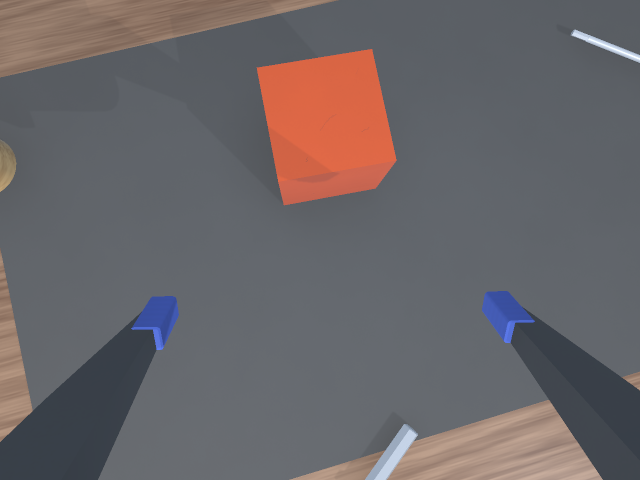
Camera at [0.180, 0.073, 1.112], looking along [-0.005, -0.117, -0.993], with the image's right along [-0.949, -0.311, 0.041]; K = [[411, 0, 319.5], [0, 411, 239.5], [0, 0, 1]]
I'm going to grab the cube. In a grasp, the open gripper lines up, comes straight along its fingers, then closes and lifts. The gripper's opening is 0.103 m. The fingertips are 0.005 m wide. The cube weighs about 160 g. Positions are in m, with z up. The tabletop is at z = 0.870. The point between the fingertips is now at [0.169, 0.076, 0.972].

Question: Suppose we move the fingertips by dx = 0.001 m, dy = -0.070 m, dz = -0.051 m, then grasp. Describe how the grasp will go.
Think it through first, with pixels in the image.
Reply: Open fingertips: [261, 158] and [474, 158]
Their height above the table: 0.051 m
Way in: clear.
The fingers overlap it by 0.008 m from their tips.
They meet a corner or a slope.
That's too steep for friction to hold.
Answer: It slips out as the fingers close.

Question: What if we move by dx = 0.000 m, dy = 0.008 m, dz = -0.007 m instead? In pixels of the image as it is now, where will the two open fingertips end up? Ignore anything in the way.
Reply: [175, 328] and [468, 322]

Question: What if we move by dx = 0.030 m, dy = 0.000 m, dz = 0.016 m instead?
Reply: [65, 277] and [412, 272]
